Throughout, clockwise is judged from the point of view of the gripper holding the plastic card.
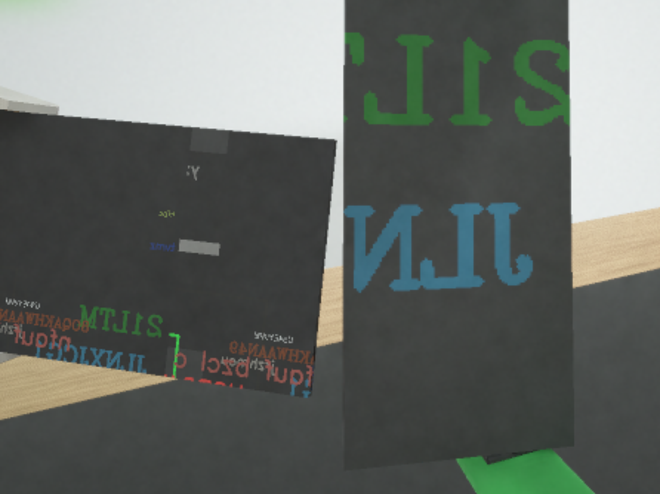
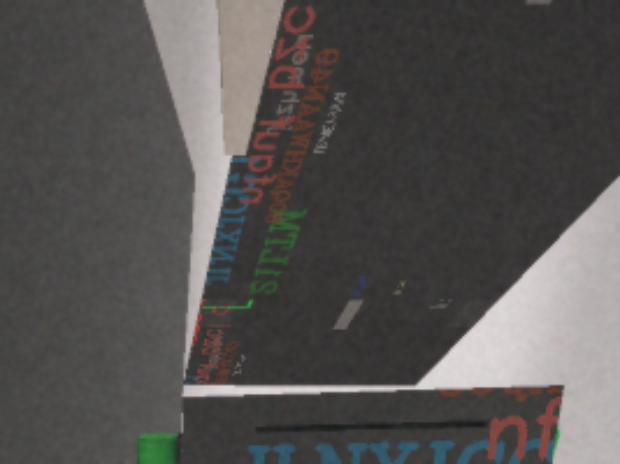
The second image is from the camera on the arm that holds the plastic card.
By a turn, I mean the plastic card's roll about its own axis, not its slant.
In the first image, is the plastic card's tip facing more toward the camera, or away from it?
Toward
